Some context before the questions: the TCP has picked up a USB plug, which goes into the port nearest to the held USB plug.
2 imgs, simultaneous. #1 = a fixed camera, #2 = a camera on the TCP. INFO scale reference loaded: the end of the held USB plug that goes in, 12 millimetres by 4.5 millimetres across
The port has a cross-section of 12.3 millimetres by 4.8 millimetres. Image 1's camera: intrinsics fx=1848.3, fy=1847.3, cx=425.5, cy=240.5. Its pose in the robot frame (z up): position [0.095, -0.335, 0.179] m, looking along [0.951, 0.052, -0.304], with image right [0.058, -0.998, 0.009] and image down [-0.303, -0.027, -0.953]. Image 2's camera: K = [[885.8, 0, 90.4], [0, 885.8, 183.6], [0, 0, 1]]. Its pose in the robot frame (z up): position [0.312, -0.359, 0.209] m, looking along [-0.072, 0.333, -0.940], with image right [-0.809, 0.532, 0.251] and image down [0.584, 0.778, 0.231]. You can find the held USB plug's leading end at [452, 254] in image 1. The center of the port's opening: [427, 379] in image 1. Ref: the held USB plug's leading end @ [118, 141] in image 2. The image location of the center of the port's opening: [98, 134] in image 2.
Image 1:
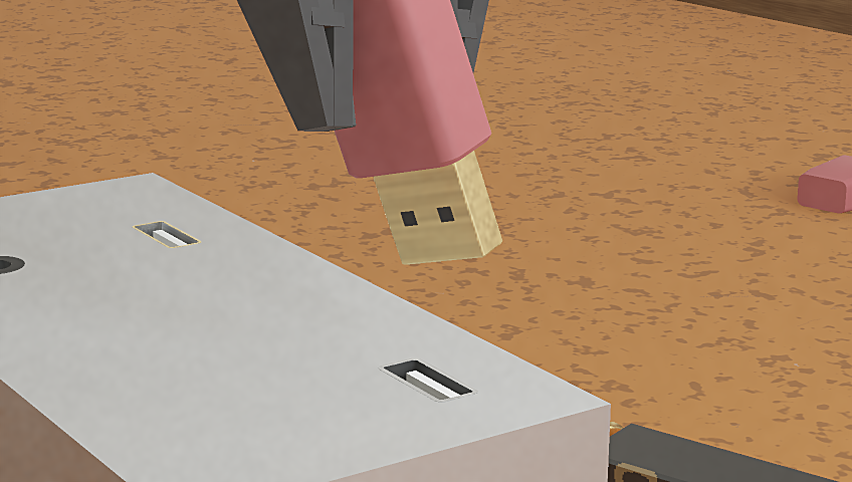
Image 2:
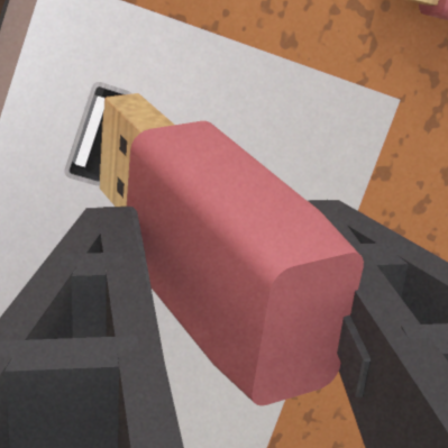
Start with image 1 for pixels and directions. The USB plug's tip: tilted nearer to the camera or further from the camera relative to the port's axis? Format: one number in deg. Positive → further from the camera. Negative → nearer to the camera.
-1
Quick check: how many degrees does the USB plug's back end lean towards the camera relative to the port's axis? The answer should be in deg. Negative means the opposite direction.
-1
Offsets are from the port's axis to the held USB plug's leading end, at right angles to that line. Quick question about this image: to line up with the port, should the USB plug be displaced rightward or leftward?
It should be displaced leftward.
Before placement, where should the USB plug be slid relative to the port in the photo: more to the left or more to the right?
It should be slid more to the left.
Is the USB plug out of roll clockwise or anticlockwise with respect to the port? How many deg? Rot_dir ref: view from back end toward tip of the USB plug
Anticlockwise, 22 degrees
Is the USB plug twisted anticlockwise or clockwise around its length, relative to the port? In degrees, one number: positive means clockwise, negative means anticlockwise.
-22
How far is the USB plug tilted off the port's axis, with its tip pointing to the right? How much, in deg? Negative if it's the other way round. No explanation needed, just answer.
+18
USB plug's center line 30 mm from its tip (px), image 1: [372, 8]
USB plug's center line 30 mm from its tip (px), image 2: [259, 284]
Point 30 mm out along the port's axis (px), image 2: [174, 186]
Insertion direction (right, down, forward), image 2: [-0.25, -0.23, 0.94]
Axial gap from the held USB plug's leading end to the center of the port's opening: 15.6 mm
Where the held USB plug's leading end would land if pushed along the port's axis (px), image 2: [85, 119]
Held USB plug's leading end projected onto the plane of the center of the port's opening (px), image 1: [450, 379]
